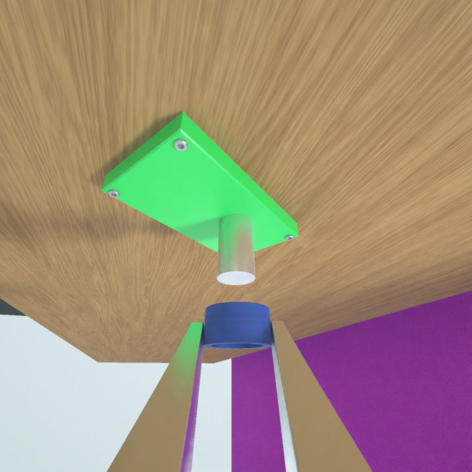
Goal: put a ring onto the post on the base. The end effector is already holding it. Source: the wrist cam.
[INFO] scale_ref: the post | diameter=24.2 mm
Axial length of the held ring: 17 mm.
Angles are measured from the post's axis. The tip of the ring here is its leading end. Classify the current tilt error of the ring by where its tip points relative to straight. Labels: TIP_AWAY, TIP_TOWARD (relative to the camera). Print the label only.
TIP_TOWARD
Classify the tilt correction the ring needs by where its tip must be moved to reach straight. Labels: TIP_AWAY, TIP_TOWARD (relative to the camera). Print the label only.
TIP_AWAY
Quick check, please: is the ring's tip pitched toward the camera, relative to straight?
Yes
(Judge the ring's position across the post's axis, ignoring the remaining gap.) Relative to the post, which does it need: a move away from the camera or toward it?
away
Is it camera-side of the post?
Yes.
